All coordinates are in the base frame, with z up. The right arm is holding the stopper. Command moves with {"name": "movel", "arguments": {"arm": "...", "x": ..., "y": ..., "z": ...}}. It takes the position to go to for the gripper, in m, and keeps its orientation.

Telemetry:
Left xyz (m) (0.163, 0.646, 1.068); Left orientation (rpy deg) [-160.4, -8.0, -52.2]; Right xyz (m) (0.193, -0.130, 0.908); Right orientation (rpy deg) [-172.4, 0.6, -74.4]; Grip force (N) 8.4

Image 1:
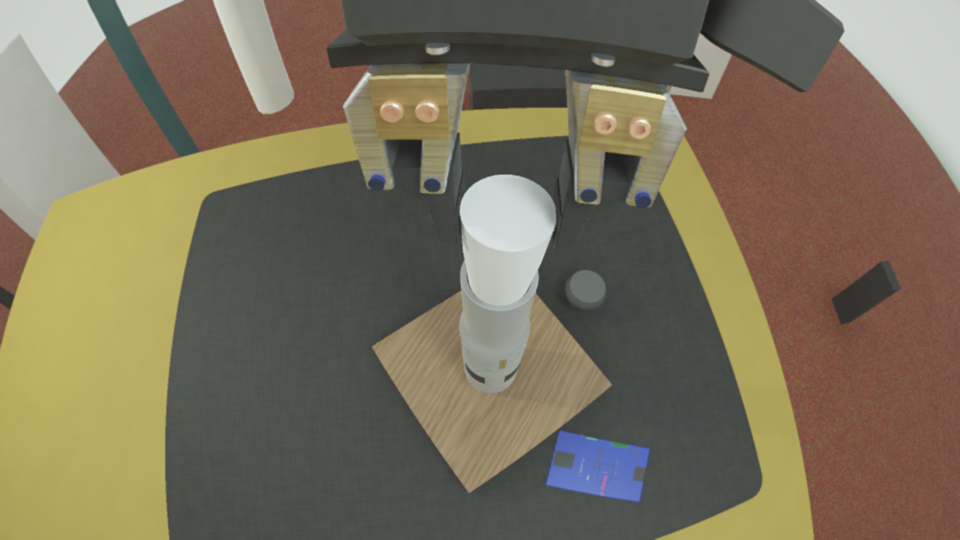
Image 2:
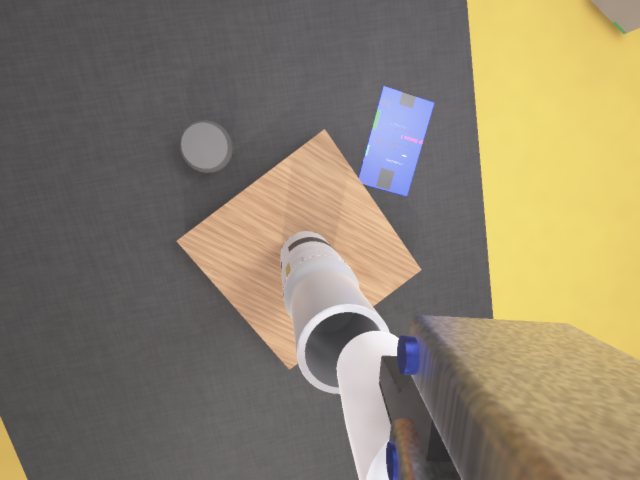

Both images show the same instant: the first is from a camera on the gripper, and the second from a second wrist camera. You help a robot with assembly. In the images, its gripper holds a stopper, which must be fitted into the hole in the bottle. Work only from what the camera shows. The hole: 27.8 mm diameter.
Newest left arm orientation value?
[-160.4, -8.0, -52.2]
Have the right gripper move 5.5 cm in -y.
{"name": "movel", "arguments": {"arm": "right", "x": 0.193, "y": -0.185, "z": 0.908}}
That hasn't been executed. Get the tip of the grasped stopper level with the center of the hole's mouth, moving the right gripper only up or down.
{"name": "movel", "arguments": {"arm": "right", "x": 0.193, "y": -0.130, "z": 0.898}}
